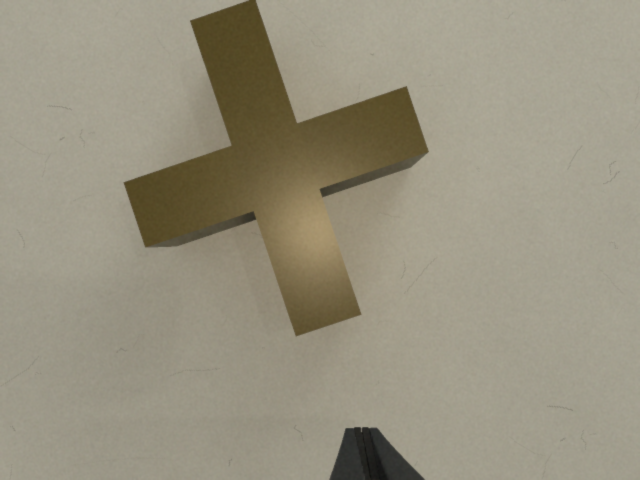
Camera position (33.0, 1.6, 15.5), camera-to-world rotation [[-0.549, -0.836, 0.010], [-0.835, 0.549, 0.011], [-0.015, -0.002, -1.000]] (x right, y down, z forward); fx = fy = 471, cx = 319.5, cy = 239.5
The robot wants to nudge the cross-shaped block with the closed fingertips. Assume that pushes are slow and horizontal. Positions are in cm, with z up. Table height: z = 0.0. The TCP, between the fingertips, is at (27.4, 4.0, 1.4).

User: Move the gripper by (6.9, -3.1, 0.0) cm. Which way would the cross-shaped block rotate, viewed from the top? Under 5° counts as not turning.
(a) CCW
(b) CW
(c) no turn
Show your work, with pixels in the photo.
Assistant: The push goes from (361, 442) to (322, 192).
In the photo, it goes mostly up.
The center of mass is at (280, 174).
The push's line passes right of the center of mass.
Pushing up, right of the center of mass, turns it counterclockwise.
Answer: a
